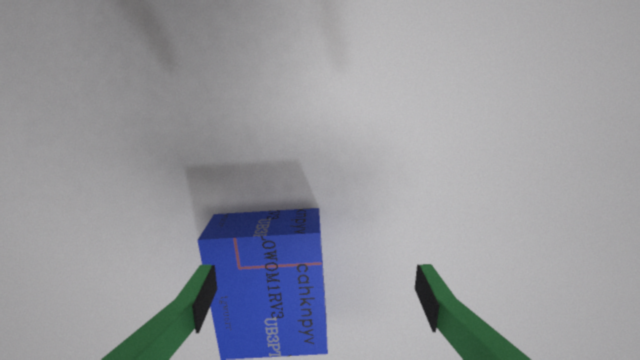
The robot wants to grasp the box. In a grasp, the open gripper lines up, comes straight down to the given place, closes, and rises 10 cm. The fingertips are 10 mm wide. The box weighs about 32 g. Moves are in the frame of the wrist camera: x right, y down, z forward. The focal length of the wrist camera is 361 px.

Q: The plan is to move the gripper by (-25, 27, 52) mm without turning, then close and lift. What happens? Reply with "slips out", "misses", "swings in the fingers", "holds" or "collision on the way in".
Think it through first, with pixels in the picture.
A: Open fingertips: (196, 303) and (338, 302)
Their height above the table: 33 mm
Way in: clear.
Between the pads: nothing. They close 3 mm short of it.
Answer: misses

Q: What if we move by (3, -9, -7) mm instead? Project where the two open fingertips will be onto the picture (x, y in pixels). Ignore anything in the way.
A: (217, 256) and (428, 256)

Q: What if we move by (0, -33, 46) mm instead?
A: (242, 183) and (389, 183)

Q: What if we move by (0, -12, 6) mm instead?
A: (220, 241) and (411, 241)

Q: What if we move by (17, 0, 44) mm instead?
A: (279, 252) and (427, 252)
